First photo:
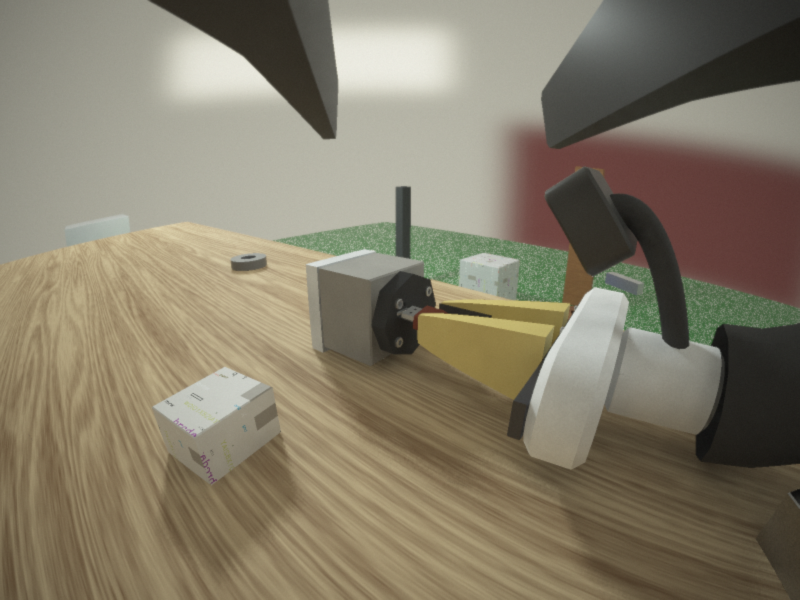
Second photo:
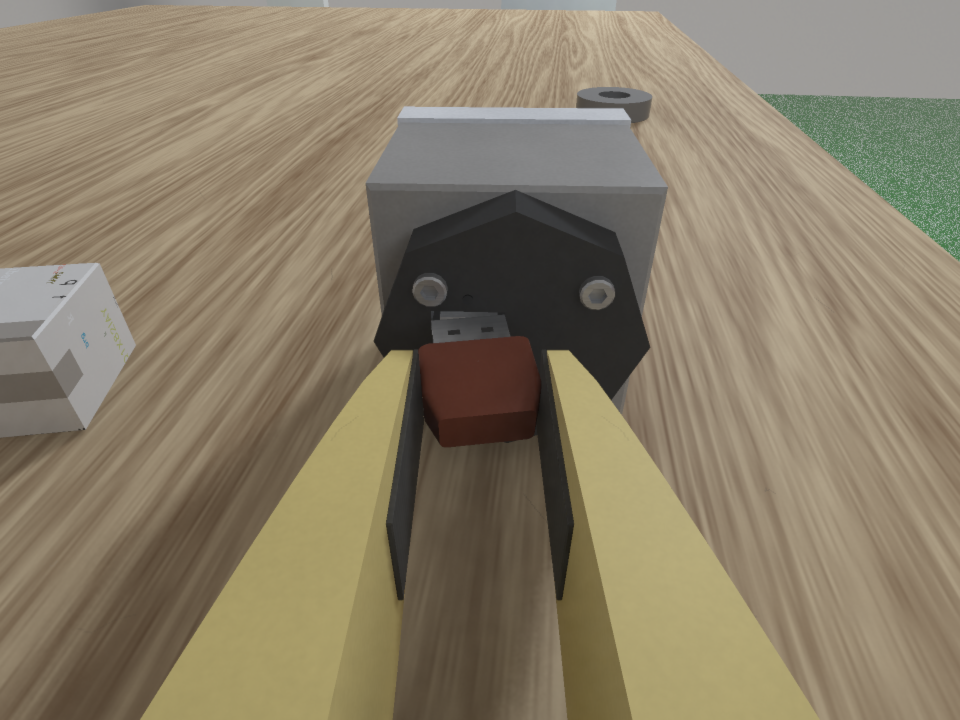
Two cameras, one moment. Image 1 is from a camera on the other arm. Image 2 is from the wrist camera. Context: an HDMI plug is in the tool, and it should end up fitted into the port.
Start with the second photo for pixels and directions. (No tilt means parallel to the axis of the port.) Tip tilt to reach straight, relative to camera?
5° away from the camera.

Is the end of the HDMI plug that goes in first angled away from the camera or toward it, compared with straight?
toward

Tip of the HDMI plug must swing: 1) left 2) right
2

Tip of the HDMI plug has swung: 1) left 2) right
1

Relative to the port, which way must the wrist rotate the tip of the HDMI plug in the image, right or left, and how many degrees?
Right, 10 degrees
